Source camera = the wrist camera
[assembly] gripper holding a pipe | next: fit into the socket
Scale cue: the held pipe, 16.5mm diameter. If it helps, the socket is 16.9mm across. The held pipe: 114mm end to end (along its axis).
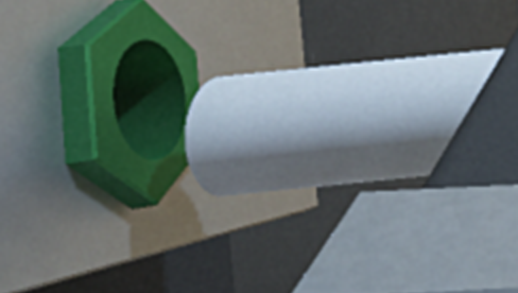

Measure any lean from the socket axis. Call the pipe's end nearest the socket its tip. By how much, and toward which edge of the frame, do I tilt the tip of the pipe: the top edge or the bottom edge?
3.0° toward the bottom edge
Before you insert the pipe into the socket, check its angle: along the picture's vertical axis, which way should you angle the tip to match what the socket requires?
Down
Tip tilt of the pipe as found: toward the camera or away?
As found, the tip is tilted 4.8° away from the camera.
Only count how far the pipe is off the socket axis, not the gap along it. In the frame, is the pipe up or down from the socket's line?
It's down from the line in the frame.
